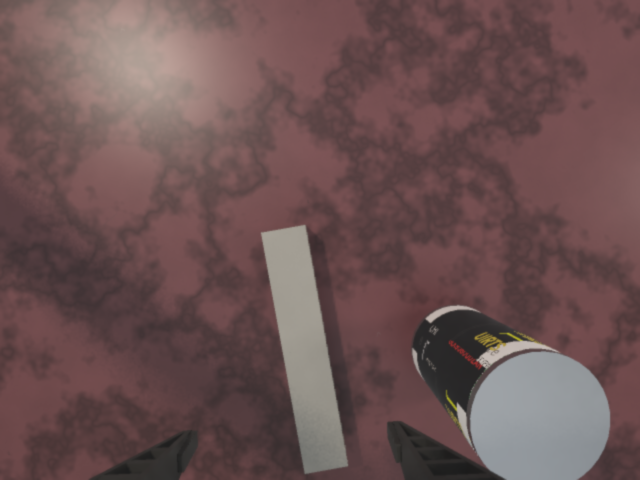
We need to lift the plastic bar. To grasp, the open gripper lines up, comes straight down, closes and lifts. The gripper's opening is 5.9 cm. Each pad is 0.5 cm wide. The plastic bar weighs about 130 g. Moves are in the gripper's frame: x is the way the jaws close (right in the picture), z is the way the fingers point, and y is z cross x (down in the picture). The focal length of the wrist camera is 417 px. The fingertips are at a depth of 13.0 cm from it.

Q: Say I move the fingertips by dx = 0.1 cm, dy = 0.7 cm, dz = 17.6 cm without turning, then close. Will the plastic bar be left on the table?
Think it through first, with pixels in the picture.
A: Open fingertips: [267, 328] and [348, 324]
Their height above the table: 0.9 cm
Way in: clear.
The fingers overlap it by 1.9 cm from their tips.
Width at the pads: 3.1 cm
Once gripped, the pads press on it about 5° from head-on.
Weight: about 130 g
Center of mass: [305, 344], 1.2 cm horizontally from the middle of where it's gripped
The pads can hold that.
Answer: No.

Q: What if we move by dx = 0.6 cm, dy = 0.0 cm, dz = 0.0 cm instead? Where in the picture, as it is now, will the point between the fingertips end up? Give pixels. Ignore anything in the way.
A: [311, 431]

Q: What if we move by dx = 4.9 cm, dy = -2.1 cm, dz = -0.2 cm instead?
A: [448, 362]
